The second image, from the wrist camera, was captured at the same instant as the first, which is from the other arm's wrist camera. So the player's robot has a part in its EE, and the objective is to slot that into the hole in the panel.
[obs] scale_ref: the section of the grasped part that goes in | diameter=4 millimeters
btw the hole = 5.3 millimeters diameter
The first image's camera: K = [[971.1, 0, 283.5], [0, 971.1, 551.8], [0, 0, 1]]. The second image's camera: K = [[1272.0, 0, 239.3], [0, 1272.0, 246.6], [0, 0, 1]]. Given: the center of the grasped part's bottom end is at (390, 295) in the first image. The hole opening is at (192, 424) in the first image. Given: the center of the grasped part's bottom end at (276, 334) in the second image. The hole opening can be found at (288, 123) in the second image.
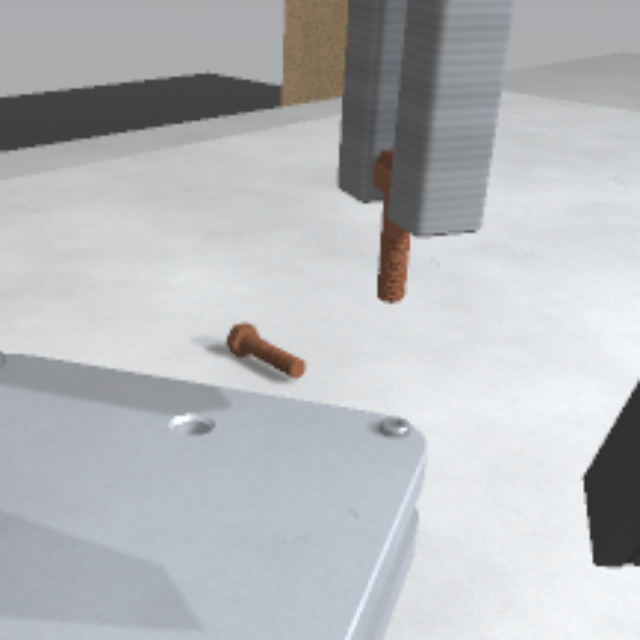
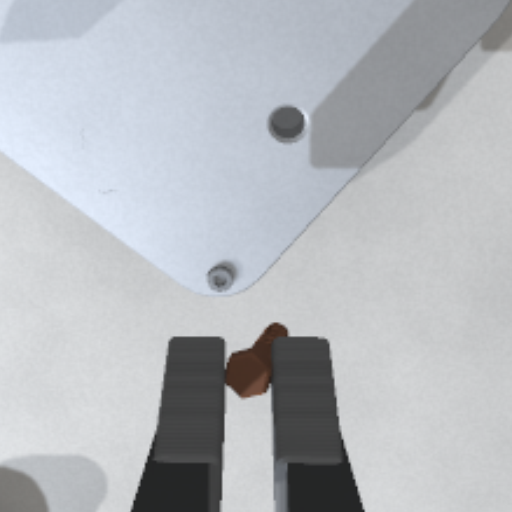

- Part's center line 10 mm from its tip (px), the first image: (395, 232)
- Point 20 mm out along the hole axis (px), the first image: (189, 286)
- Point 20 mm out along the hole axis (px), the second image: (295, 166)
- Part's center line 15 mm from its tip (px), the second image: (254, 365)
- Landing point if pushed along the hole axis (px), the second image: (272, 288)
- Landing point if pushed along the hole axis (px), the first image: (380, 404)

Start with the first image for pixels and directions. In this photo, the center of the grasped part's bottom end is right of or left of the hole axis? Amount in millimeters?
Right, 27.2 mm

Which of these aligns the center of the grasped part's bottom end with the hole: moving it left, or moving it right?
Left

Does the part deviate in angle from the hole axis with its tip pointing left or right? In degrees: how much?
Right, 2.6°

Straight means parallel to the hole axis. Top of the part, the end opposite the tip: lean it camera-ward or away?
Away

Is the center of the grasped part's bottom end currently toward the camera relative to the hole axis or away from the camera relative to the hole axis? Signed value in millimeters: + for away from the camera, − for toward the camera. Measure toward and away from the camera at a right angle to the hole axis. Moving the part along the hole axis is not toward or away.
9.5

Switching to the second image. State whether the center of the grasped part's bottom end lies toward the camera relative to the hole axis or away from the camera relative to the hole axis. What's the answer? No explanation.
Away

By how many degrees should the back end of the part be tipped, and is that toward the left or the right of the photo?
13.5°, toward the right.

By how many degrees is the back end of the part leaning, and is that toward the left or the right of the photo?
13.5°, toward the left.
